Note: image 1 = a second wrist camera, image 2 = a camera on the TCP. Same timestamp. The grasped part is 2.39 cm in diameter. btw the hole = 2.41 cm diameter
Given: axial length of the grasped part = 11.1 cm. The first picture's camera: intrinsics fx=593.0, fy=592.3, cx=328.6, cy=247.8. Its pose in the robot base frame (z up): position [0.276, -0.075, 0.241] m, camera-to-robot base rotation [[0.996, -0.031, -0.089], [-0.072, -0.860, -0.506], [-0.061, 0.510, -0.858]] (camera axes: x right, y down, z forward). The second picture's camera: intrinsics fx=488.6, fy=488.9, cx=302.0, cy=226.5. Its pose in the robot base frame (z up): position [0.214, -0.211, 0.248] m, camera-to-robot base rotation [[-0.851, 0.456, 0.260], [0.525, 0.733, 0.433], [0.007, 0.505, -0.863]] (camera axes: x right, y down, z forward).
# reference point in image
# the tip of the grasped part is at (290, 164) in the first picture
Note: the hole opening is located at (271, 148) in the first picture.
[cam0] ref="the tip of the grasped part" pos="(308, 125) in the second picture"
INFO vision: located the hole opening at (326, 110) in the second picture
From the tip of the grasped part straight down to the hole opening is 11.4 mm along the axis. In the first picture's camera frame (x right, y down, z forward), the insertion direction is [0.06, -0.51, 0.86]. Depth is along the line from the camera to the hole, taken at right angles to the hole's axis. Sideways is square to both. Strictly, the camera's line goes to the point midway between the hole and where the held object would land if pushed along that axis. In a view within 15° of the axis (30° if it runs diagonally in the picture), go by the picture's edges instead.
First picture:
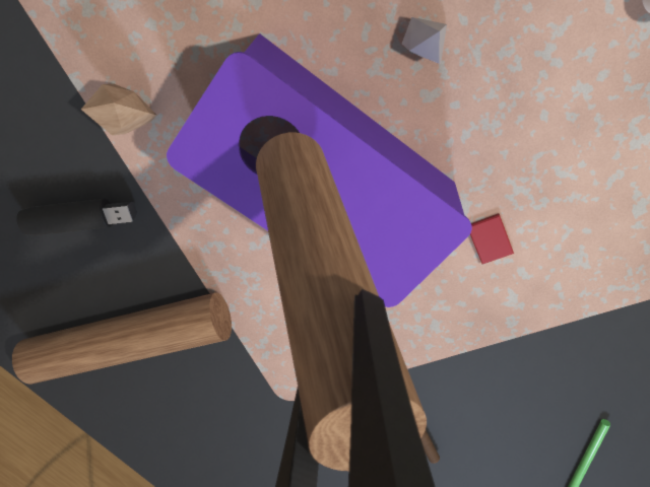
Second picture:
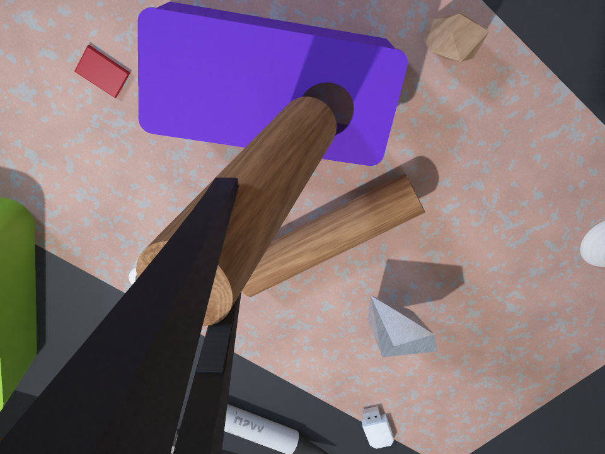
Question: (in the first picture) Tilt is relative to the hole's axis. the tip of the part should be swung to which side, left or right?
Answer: right

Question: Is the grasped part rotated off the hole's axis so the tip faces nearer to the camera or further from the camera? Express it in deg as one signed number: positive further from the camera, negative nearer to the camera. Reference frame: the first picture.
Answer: -1

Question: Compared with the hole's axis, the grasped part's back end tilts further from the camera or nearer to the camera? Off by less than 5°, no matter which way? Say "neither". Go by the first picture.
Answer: neither
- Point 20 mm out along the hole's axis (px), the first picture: (262, 170)
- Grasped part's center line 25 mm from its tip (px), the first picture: (301, 202)
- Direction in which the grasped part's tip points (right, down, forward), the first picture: [-0.19, -0.59, 0.78]
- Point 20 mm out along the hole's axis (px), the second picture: (328, 125)
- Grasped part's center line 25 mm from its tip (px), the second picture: (291, 147)
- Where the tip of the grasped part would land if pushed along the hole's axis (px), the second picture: (307, 116)
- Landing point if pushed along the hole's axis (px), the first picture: (294, 151)

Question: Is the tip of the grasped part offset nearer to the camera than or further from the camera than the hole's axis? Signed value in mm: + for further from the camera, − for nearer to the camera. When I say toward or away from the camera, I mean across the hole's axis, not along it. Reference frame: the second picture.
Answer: 1.8

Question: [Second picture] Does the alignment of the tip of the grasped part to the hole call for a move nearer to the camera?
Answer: Yes
